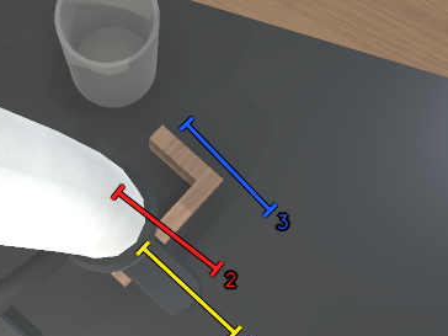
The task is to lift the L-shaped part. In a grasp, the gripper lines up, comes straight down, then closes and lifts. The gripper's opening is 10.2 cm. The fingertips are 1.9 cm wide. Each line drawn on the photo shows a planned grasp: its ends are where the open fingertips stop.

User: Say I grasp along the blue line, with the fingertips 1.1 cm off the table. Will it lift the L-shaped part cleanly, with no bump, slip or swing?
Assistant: No
